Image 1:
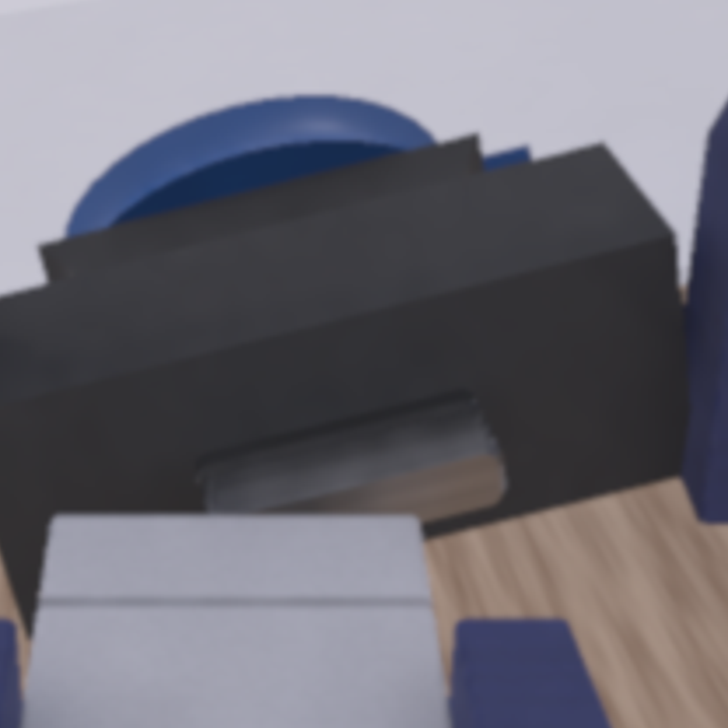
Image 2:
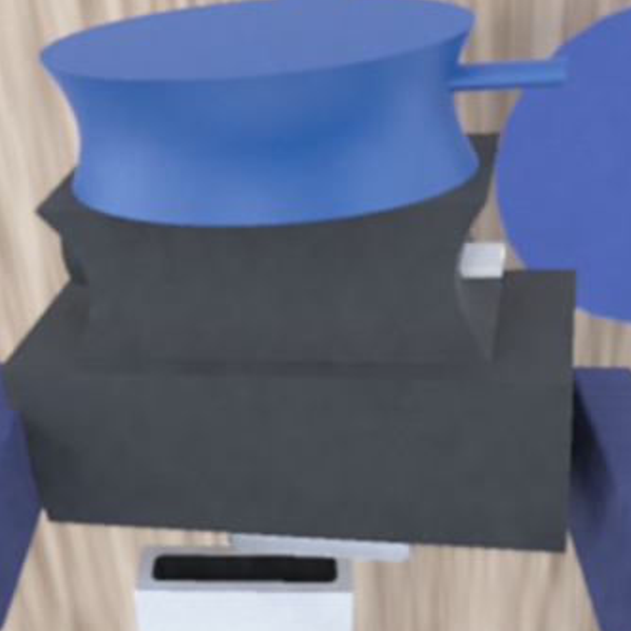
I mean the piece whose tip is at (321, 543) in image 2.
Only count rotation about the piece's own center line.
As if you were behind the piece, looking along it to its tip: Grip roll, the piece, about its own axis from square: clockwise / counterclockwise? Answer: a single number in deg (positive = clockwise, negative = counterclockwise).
12
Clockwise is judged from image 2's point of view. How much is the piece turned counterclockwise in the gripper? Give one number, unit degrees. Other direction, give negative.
-12
